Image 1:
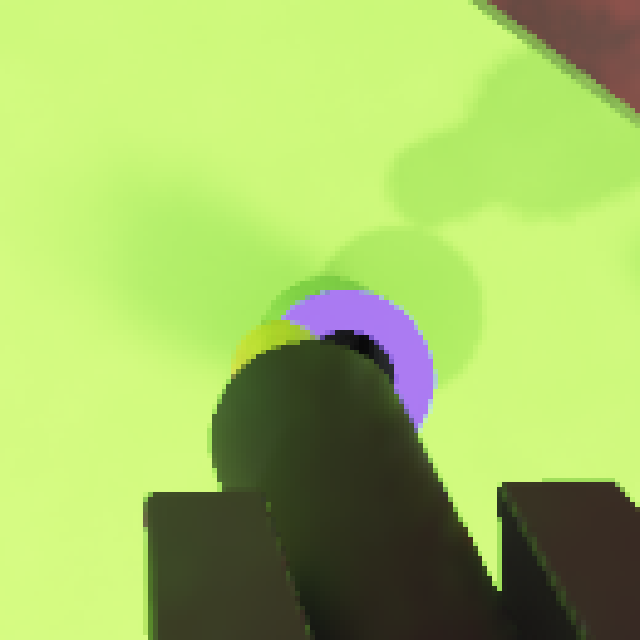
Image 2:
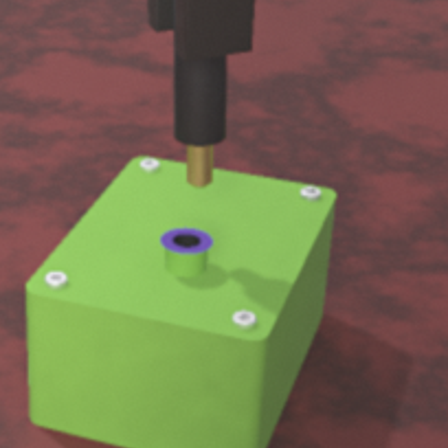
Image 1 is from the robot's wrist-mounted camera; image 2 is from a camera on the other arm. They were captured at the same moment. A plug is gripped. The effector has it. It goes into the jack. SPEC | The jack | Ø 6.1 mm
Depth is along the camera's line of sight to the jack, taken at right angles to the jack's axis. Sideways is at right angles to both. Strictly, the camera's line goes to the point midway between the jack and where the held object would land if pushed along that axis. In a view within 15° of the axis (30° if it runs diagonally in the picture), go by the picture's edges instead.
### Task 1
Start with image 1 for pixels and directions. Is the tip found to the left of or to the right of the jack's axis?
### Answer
left
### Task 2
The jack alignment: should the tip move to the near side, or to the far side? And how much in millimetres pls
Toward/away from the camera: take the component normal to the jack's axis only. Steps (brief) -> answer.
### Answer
Image 1: tip at (278,362), jack at (345,379)
Image 2: tip at (199,183), jack at (186,240)
Let g be the gap along the axis, d the offset away from image 1's camera, and s the offset to the right in image 1
s ≈ -3.1 mm
In image 1 it looks -2.5 mm out along the axis: 0.35 g + 0.94 d + 0.02 s = -2.5
In image 2 it looks 12.0 mm out along the axis: 0.87 g - 0.36 d - 0.34 s = 12.0
Solving: g = 10.0 mm, d = -6.3 mm
Answer: 6.3 mm to the far side
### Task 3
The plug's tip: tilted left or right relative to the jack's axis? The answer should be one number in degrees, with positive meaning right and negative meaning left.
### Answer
1
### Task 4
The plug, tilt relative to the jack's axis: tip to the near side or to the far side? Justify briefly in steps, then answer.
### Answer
If it were straight, the plug would be seen about 20° from end-on
It's seen about 22° from end-on
Its back end leans 22 - 20 = 2° to the far side, so its tip points to the near side
Answer: near side
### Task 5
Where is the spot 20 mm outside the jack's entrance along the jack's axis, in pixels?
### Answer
(411,505)
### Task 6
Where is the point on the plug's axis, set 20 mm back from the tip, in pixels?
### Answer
(338,512)
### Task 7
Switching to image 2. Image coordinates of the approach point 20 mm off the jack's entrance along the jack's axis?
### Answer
(190,153)
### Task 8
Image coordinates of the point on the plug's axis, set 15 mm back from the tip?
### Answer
(200,117)
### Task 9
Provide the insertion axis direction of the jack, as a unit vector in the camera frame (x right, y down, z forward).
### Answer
[-0.01, 0.86, 0.50]
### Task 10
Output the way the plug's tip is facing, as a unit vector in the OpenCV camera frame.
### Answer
[0.03, 0.86, 0.51]
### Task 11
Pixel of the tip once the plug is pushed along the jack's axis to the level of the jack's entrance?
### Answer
(197,225)
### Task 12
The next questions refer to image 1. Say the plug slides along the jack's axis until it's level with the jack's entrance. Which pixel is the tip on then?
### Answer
(253,308)
